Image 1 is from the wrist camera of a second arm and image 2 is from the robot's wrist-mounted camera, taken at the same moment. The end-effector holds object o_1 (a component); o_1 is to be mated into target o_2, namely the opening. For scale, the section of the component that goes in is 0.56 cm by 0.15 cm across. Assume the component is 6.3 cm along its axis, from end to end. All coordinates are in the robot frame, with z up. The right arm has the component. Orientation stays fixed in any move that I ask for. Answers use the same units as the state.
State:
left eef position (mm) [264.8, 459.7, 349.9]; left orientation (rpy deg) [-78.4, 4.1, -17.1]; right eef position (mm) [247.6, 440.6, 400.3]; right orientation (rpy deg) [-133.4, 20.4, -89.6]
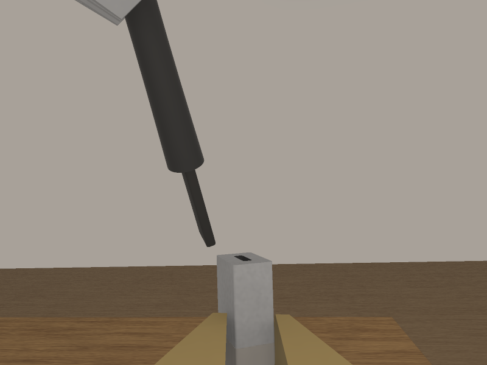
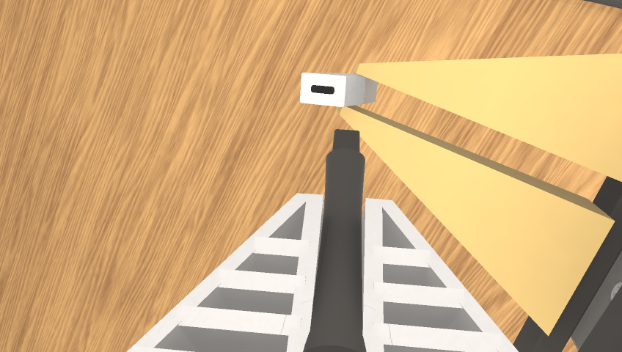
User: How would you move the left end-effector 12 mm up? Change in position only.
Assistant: [0.0, 0.0, 12.0]
